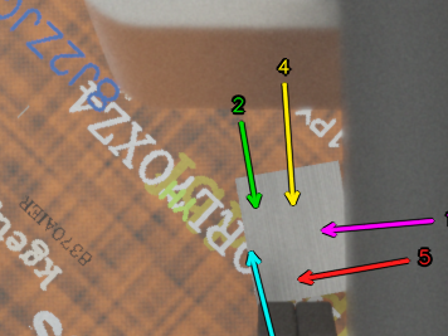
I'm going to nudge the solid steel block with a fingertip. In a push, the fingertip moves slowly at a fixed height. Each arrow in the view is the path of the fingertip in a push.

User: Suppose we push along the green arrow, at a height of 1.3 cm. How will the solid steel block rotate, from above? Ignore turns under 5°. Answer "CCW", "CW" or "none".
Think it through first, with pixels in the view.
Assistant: The push goes from [241, 122] to [255, 205].
In the view, it goes mostly down.
The center of mass is at [295, 232].
The push's line passes left of the center of mass.
Pushing down, left of the center of mass, turns it counterclockwise.
Answer: CCW
